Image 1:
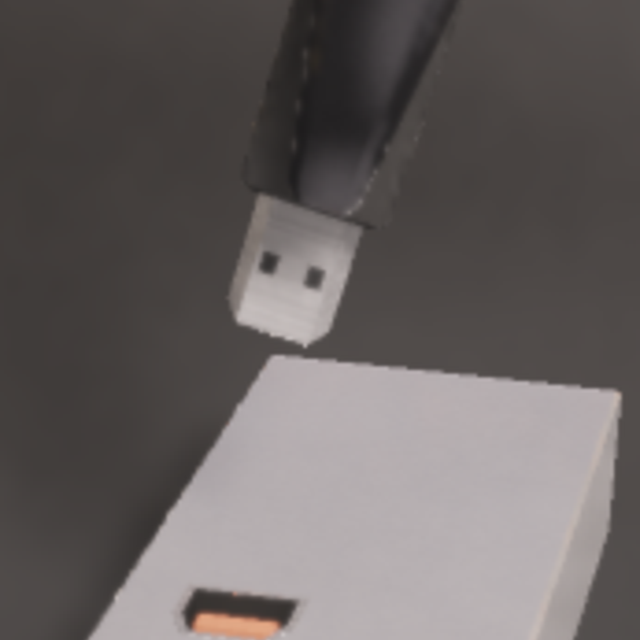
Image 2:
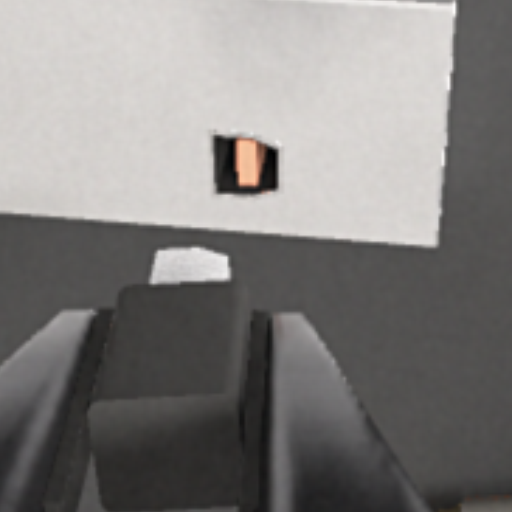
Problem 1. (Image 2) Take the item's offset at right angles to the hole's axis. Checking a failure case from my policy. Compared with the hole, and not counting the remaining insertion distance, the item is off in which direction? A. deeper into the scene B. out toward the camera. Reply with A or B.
B

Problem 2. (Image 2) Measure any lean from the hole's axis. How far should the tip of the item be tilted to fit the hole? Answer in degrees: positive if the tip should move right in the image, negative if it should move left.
+3.0°

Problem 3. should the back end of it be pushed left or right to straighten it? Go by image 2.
left

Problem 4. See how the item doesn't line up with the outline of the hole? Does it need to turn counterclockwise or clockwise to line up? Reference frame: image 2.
clockwise

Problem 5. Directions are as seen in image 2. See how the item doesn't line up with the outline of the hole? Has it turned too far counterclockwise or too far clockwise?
counterclockwise

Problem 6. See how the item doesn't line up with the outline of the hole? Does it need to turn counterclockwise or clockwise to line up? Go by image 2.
clockwise

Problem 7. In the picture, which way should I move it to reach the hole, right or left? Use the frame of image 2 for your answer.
right

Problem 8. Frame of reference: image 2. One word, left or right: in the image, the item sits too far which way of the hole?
left

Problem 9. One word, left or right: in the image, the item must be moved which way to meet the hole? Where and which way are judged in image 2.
right

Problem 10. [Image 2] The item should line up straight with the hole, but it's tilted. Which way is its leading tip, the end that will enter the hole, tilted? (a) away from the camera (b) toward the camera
a
